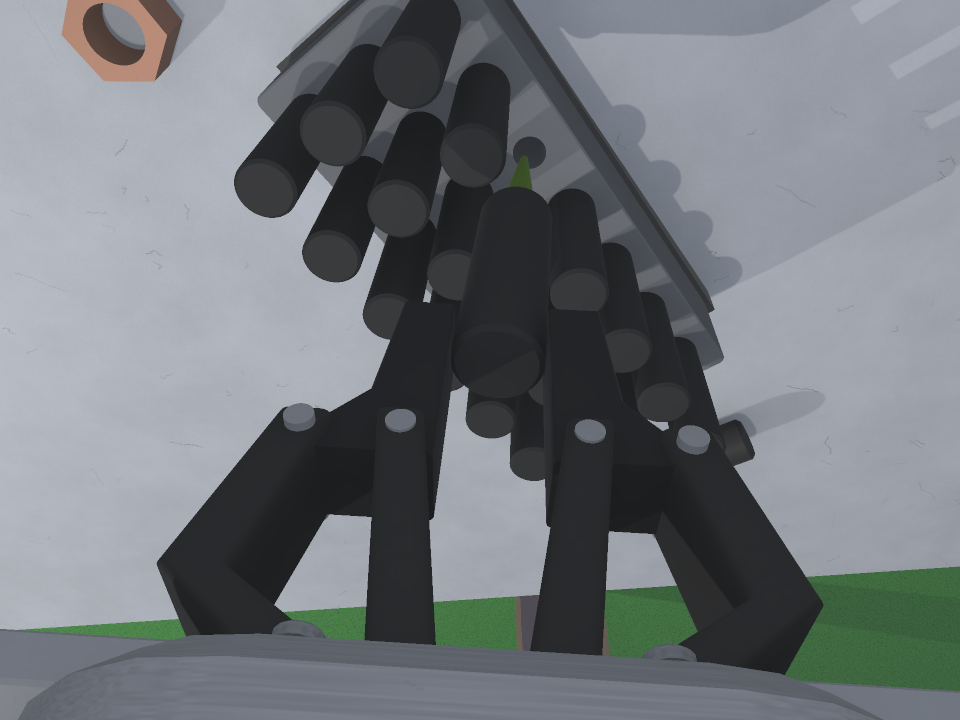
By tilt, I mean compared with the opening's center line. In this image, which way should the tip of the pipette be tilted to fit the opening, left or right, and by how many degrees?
Left, 3 degrees
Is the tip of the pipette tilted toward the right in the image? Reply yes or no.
yes
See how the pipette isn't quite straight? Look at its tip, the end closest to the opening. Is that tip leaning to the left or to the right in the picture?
Right
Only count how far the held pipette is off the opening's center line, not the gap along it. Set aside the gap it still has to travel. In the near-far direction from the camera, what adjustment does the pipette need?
Move it farther from the camera.
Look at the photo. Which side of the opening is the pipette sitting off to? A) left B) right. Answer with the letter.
A
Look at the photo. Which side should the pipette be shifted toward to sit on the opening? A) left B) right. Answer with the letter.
B
